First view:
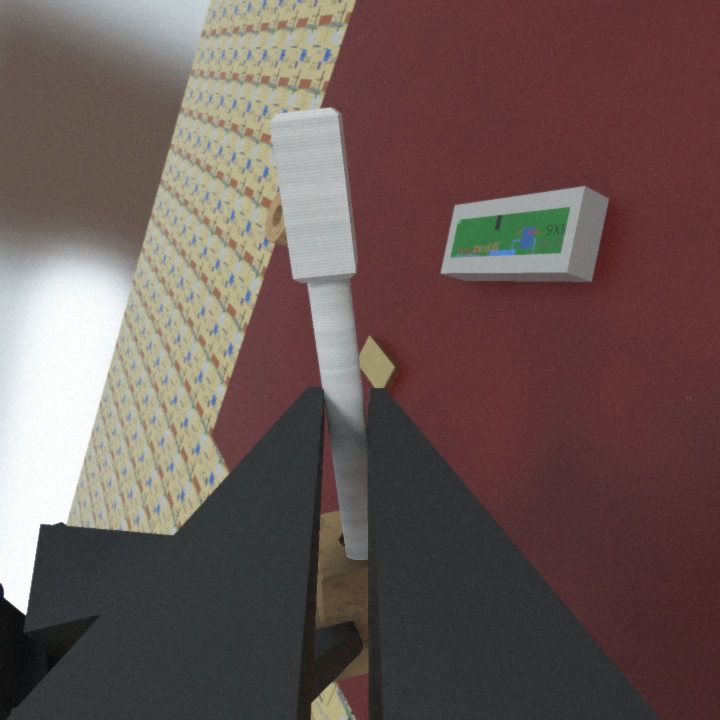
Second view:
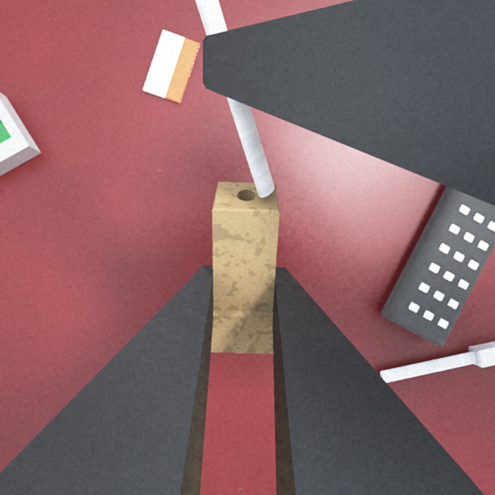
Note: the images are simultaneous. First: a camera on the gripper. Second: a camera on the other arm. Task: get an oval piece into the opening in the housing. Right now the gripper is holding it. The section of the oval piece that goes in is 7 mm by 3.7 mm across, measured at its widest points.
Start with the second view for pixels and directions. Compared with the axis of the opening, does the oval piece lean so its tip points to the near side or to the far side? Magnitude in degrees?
2° to the far side

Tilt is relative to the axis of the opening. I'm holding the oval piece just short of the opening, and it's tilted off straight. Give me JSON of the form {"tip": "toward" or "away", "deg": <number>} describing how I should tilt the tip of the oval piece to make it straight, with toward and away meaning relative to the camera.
{"tip": "toward", "deg": 2}

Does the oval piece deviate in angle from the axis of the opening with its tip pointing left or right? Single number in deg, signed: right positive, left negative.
19

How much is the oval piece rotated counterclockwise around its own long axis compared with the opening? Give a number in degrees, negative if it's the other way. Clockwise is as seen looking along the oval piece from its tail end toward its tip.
-16

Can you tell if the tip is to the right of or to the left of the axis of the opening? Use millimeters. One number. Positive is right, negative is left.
4.8

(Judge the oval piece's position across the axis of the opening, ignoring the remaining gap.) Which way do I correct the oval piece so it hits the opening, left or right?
left
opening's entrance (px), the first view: [358, 536]
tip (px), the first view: [364, 553]
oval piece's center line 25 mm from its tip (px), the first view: [349, 440]
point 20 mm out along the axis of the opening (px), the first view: [357, 471]
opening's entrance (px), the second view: [246, 194]
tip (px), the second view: [266, 190]
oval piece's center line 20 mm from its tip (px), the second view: [241, 110]
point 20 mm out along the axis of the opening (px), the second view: [248, 110]
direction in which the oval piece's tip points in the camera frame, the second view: [0.30, 0.83, 0.46]
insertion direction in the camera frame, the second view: [-0.03, 0.88, 0.47]
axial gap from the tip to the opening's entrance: 1.2 mm
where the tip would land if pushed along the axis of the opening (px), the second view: [266, 195]
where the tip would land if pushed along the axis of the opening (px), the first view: [364, 557]
